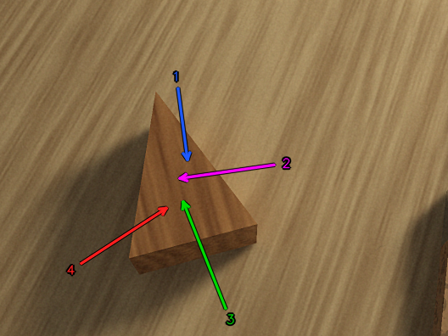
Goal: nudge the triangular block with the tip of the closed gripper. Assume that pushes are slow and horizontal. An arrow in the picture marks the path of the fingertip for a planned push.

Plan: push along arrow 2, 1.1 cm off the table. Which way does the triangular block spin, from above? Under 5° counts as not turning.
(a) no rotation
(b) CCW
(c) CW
b
